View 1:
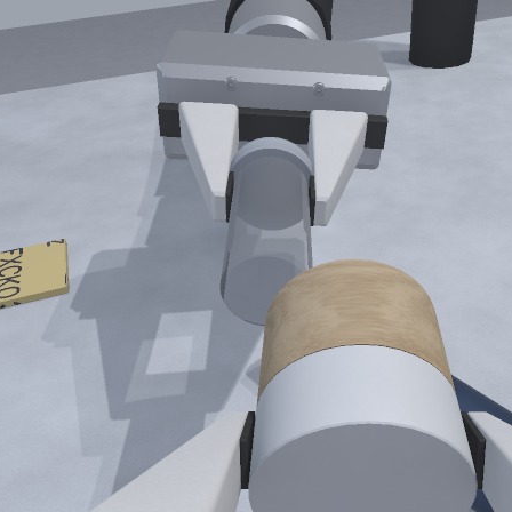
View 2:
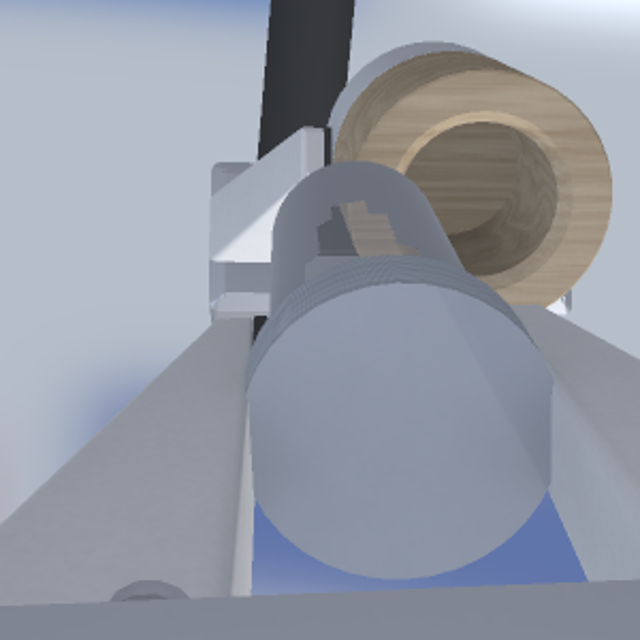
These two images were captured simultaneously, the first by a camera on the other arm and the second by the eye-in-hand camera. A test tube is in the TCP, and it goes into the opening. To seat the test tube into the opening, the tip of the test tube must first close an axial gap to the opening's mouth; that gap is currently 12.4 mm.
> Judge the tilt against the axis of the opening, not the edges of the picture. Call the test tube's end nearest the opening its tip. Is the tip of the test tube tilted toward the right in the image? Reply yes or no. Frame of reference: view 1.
yes
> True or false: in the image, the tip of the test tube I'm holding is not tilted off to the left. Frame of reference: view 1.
True
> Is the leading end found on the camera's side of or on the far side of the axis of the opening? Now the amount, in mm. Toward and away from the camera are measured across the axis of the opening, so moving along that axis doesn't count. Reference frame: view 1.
camera's side, 2.6 mm
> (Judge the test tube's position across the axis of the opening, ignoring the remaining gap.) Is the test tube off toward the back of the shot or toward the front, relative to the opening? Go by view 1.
Toward the front
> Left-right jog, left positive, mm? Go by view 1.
-21.7 mm
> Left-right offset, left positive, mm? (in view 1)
21.7 mm
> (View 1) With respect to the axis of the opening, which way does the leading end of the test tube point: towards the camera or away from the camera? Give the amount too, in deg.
away, 1°
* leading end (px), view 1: [267, 292]
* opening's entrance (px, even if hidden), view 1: [350, 331]
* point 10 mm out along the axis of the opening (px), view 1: [348, 307]
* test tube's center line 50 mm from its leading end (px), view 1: [270, 201]
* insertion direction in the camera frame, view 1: [0.00, 0.66, -0.75]
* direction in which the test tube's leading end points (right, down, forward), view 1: [0.03, 0.67, -0.74]
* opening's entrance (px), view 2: [481, 203]
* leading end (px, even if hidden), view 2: [354, 240]
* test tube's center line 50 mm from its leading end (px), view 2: [385, 370]
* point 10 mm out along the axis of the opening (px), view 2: [494, 218]
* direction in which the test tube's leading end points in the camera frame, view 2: [0.00, -0.25, 0.97]
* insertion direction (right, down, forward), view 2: [-0.03, -0.23, 0.97]
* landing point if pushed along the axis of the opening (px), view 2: [346, 220]
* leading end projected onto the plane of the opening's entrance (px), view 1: [264, 321]
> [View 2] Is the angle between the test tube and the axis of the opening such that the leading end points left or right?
right
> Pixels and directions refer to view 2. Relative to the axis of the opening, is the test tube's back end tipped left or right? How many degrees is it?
left, 2°
